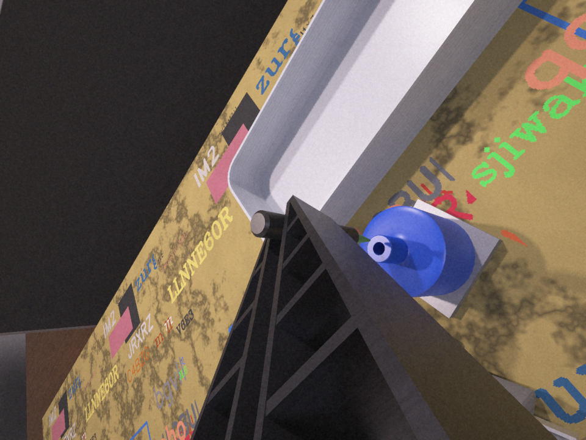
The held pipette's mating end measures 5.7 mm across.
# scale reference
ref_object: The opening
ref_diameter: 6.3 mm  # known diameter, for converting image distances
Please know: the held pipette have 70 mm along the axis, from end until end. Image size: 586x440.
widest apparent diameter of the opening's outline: 13 px
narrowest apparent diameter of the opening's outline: 12 px

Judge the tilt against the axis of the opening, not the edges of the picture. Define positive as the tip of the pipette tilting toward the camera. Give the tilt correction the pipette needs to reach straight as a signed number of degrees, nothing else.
3.0

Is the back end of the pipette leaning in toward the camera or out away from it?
toward
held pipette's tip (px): (369, 240)
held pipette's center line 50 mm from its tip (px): (299, 229)
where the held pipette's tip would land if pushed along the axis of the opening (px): (377, 241)

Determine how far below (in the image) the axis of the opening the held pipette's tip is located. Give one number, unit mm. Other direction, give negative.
-3.2

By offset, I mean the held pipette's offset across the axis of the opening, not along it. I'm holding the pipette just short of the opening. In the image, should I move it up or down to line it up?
down
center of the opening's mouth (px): (378, 248)
